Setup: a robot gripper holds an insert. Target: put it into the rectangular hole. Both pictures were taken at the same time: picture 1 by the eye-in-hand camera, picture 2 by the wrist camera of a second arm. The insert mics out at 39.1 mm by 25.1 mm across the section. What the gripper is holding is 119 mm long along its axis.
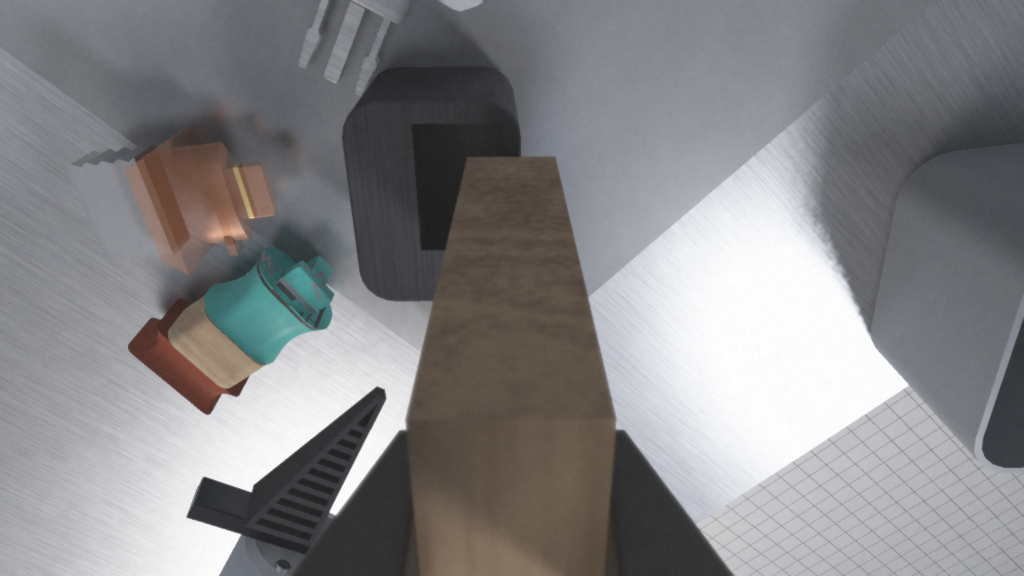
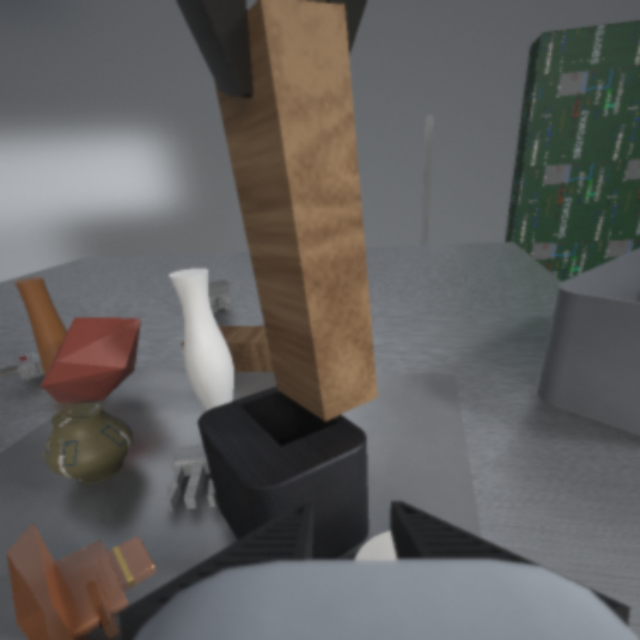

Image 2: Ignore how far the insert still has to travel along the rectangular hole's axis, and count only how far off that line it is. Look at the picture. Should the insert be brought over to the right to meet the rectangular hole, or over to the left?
left

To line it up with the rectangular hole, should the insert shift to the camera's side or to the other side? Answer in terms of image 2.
the camera's side

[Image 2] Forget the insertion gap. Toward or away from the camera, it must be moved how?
Toward the camera

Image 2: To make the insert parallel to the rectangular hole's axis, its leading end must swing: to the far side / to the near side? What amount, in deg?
2 deg to the far side

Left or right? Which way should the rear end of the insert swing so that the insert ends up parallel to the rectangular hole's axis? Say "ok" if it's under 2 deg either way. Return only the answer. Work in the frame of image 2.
Right

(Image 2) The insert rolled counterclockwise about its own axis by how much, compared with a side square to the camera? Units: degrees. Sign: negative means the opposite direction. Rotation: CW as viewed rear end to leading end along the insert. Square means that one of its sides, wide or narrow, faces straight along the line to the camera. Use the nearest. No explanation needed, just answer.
+29
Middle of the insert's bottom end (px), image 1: [511, 221]
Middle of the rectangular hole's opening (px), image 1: [459, 189]
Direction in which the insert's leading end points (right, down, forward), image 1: [0.00, -0.44, 0.90]
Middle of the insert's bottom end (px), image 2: [324, 393]
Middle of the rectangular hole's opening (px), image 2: [286, 413]
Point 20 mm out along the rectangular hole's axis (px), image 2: [280, 371]
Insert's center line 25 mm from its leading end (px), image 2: [316, 336]
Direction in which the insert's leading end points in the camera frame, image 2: [0.13, 0.88, 0.45]
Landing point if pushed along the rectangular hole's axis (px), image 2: [326, 408]
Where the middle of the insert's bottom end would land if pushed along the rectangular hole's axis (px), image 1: [511, 211]

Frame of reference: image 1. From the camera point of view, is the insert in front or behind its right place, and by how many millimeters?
Behind, 7 mm

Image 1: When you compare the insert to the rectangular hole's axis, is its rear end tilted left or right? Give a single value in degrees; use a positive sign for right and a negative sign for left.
-2

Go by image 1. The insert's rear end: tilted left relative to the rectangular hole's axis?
Yes
